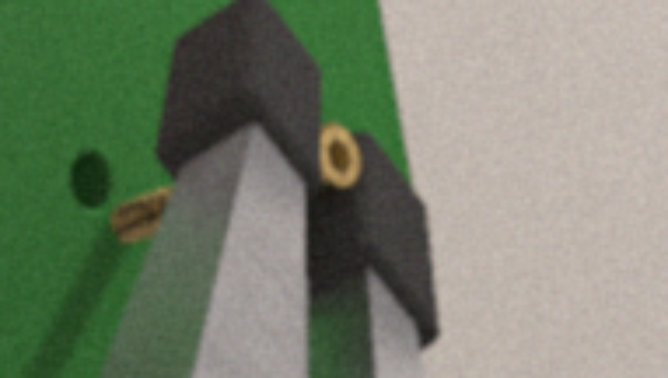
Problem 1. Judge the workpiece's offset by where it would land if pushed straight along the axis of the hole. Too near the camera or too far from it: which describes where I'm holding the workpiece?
Too far from it.
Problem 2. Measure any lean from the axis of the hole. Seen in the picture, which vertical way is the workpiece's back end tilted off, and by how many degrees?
Up, 3°
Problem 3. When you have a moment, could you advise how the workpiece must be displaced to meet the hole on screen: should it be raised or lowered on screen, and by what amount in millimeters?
Raised, 3.6 mm
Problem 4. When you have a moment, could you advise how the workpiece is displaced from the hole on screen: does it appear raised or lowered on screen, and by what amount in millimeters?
Lowered, 3.6 mm
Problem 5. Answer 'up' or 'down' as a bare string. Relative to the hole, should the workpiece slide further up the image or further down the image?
up
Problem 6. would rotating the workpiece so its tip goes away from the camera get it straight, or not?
no
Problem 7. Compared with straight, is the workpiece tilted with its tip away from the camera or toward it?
It's tilted with its tip away from the camera.
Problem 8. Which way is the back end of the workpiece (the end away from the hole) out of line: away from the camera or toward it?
Toward it
